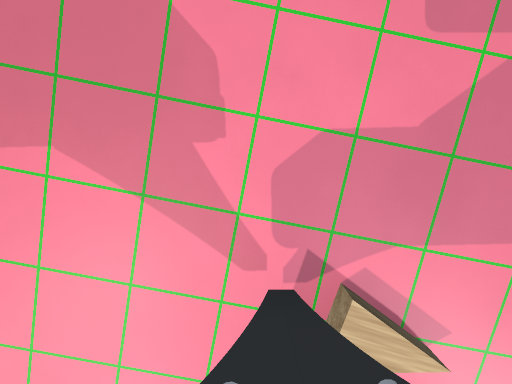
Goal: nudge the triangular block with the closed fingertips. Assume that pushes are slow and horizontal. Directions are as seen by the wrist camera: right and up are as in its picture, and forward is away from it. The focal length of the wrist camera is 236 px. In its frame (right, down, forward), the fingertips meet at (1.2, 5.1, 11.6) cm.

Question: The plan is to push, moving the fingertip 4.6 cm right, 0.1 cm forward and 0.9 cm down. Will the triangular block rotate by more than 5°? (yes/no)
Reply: yes
